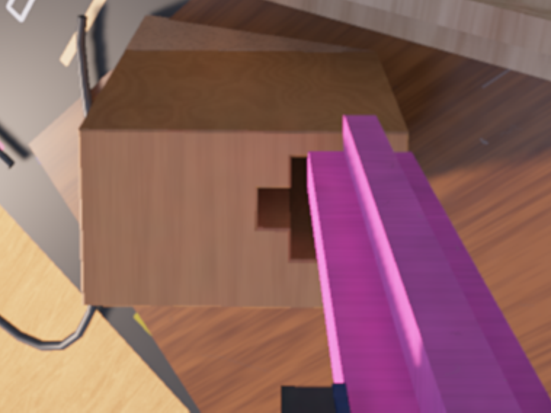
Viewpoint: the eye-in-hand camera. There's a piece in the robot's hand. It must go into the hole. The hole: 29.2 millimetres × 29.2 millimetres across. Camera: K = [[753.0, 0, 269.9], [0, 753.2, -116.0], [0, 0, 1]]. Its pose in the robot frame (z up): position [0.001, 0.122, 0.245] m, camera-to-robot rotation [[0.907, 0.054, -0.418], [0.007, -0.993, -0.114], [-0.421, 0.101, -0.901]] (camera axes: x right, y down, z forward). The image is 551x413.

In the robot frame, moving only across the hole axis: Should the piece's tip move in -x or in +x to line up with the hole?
-x

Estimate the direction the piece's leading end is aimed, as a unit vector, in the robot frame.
[-0.42, -0.14, -0.90]
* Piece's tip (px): (359, 165)

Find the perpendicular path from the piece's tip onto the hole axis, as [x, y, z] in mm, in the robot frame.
[-10.1, -17.4, 4.6]

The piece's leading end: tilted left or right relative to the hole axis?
Left

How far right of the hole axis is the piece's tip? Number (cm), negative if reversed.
+1.38

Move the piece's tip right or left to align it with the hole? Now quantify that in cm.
Left, 1.38 cm

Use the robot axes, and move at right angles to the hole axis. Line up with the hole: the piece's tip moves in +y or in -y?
-y
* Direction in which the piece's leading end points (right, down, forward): [0.00, 0.02, 1.00]

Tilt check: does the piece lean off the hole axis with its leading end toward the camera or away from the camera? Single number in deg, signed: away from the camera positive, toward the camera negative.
+7.8

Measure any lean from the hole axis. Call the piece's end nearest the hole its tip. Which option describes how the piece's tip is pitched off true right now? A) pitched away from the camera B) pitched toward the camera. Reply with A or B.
A
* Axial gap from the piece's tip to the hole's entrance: 0.99 cm
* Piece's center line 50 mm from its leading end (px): (391, 260)

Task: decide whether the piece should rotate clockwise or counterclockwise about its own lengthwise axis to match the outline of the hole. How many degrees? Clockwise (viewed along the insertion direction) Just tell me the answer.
0.0°

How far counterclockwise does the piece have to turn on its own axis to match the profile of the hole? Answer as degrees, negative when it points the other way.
0.0
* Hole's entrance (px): (311, 209)

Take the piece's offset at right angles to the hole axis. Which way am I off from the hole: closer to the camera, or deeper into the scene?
Closer to the camera.

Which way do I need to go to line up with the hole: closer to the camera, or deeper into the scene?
Deeper into the scene.
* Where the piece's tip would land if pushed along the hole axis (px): (355, 147)
